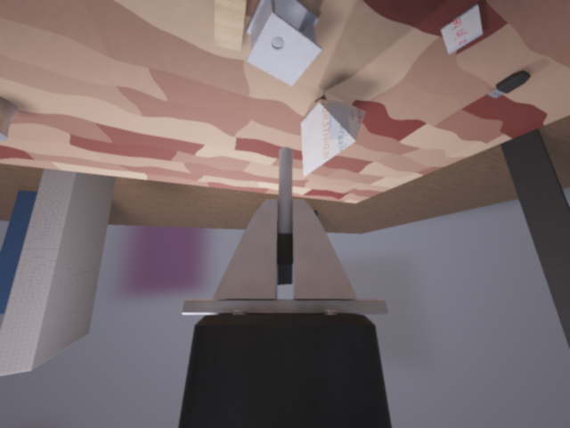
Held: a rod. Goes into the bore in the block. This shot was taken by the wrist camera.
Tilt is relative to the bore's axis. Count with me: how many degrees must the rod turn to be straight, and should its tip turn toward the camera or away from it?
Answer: 4 degrees, away from the camera.
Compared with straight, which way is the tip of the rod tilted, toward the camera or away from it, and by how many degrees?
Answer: Toward the camera, 4°
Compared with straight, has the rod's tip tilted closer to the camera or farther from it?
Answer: Closer to the camera.
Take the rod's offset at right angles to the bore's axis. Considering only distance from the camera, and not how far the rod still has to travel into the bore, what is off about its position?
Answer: It is too close to the camera
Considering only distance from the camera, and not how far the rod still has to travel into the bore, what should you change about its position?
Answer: Move it farther from the camera
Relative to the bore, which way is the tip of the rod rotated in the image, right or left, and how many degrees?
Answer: Right, 4 degrees
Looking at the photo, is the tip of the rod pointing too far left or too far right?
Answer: It's pointing too far right.
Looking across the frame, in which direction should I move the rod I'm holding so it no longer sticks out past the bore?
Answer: To the left.
